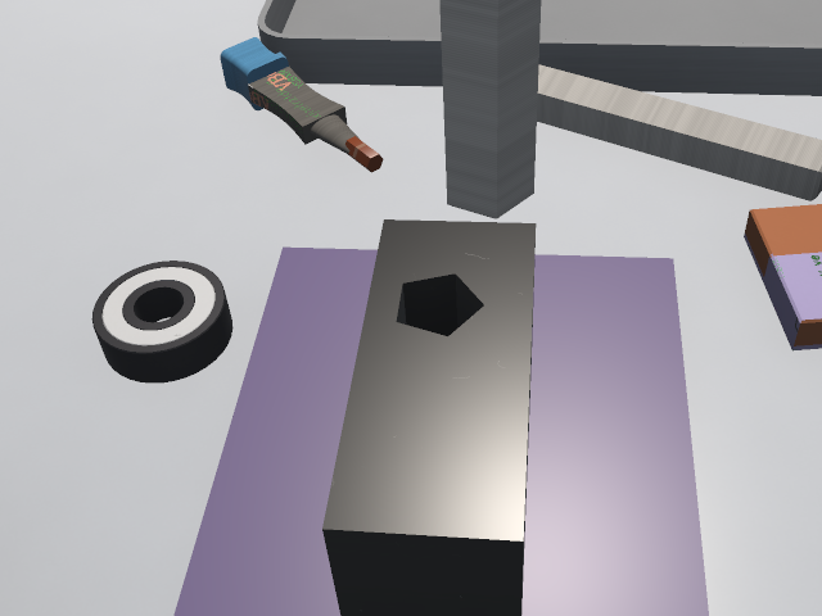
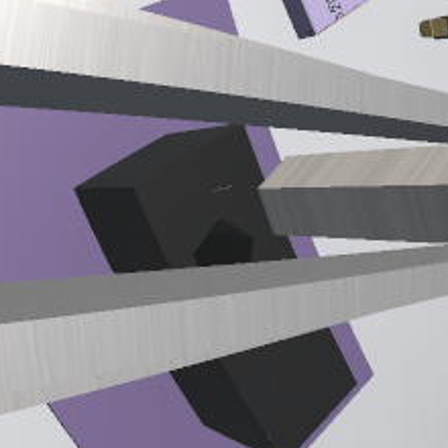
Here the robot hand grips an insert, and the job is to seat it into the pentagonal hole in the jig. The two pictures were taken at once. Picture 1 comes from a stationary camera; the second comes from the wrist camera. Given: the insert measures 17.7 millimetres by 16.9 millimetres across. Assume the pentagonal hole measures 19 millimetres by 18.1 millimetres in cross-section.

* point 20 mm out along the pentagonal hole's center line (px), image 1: x=433, y=231
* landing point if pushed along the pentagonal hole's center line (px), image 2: x=237, y=197
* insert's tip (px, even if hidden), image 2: x=286, y=197
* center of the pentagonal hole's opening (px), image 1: x=437, y=303
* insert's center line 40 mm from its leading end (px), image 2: x=418, y=197

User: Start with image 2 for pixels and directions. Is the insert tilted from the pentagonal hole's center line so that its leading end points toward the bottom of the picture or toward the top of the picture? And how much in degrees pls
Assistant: 0 deg

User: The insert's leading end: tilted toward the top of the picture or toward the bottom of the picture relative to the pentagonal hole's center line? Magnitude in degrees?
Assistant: 0 deg

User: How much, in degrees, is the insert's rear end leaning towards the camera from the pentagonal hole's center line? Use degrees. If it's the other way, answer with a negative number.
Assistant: 0
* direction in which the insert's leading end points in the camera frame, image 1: [0.05, 0.71, 0.70]
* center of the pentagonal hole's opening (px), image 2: x=226, y=258
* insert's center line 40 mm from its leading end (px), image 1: x=487, y=16
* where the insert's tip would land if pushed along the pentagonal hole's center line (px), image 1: x=488, y=269

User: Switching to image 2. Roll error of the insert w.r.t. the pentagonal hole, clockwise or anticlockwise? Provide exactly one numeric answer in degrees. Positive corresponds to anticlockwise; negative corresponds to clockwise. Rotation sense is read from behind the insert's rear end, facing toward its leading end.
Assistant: -4
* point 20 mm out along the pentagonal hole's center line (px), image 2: x=272, y=264
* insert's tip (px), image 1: x=488, y=194

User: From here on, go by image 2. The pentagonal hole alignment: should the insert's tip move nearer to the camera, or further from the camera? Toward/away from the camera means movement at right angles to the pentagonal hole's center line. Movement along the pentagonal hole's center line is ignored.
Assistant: nearer

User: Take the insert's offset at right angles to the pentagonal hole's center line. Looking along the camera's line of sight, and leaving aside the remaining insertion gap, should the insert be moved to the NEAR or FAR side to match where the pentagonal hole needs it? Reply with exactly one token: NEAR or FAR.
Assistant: NEAR

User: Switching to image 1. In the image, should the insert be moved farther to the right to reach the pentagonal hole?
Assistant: No

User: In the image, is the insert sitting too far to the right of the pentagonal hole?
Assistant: Yes

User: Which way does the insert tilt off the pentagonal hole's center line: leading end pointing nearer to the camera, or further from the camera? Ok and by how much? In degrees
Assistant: 0 deg
